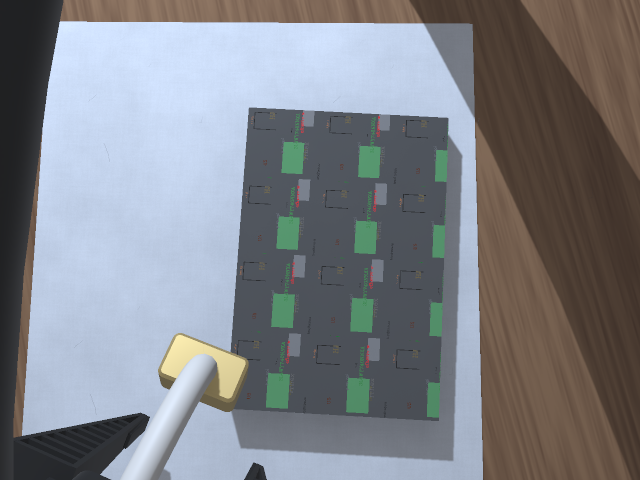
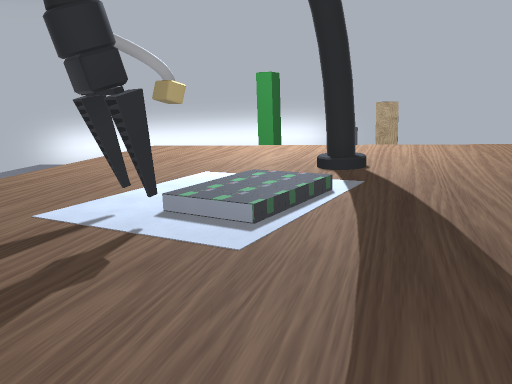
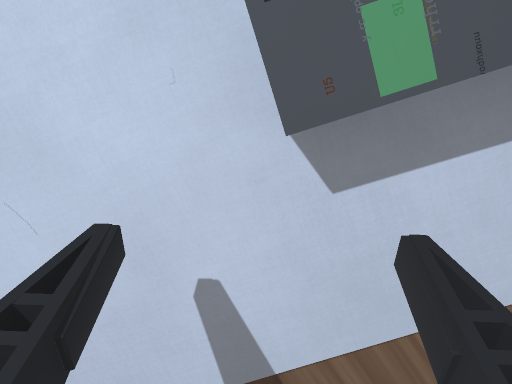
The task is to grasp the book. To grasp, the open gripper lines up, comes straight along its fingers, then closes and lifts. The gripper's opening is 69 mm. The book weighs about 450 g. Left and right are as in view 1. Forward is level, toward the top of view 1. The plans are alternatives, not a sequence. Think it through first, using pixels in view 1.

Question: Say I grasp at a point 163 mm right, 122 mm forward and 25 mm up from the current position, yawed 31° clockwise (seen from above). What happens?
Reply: Open fingertips: [432, 196] and [502, 287]
Their height above the table: 54 mm
Way in: clear.
Between the pads: nothing. They close 32 mm short of it.
Answer: The fingers miss it, and close on air.

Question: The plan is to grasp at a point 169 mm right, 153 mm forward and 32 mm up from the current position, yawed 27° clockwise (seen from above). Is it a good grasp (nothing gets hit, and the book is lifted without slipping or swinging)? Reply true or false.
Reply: Open fingertips: [439, 146] and [516, 232]
Their height above the table: 60 mm
Way in: clear.
Between the pads: nothing. They close 39 mm short of it.
Answer: false

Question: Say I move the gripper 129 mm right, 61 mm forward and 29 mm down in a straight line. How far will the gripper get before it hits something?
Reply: Path of the gripper's tip: [198, 446] to [403, 347]
Height above the table: 28 mm to 0 mm
After 54 mm, a finger hits the book at [229, 379].
Answer: About 54 mm
